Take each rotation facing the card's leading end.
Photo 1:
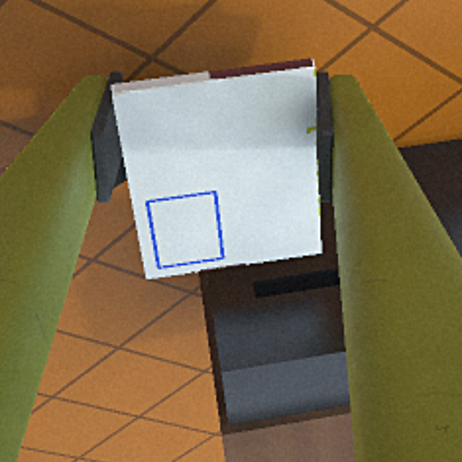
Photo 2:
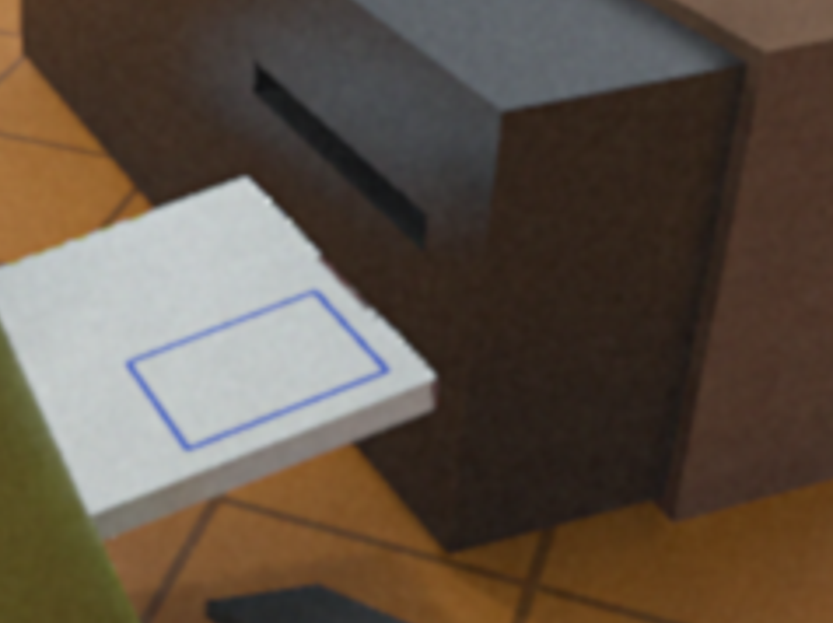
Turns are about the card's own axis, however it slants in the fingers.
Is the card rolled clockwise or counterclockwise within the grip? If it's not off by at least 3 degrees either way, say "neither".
clockwise
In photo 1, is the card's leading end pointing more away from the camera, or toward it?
away
